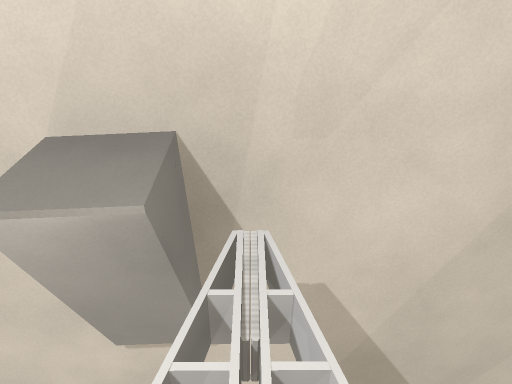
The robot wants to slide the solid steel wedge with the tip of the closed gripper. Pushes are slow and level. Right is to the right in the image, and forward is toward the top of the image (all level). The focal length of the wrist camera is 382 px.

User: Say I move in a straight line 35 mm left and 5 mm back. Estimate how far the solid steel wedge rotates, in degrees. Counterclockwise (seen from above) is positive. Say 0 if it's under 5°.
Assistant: 0
